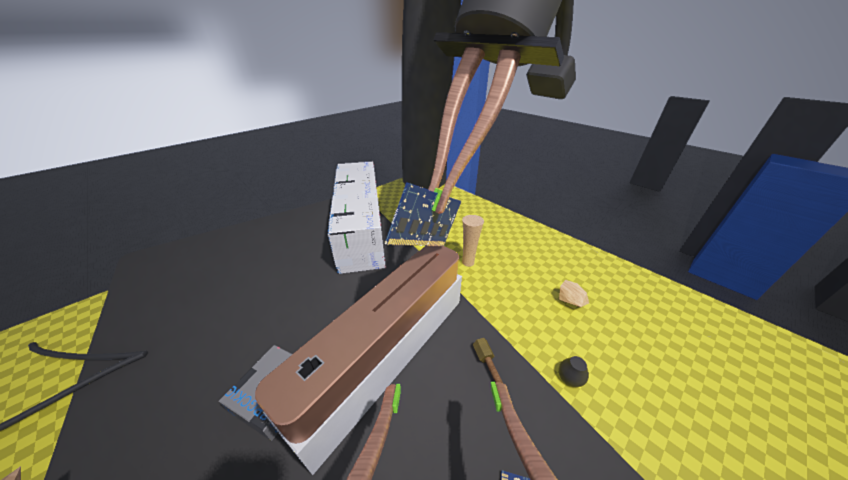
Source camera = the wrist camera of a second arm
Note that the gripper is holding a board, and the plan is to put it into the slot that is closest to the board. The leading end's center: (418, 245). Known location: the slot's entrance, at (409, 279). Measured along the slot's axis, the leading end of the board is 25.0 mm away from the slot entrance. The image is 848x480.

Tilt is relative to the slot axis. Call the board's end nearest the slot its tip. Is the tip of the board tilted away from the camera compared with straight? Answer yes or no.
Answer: no

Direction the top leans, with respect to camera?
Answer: Away from the camera.

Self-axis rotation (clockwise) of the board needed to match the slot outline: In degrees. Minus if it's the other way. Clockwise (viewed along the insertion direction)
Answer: -3

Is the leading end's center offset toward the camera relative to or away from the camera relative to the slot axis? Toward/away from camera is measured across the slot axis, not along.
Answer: Away

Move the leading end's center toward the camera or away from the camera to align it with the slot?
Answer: Toward

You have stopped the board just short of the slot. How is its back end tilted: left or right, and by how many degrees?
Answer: Right, 22°

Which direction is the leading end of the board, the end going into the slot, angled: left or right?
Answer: left
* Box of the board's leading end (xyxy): [386, 243, 443, 246]
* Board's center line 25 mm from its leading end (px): (430, 213)
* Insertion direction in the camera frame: [0.00, 0.80, 0.60]
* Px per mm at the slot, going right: 1.3
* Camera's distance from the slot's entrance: 22.4 cm
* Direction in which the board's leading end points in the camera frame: [-0.35, 0.92, 0.19]
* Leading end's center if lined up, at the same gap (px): (407, 254)
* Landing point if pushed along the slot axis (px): (419, 269)
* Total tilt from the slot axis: 32°
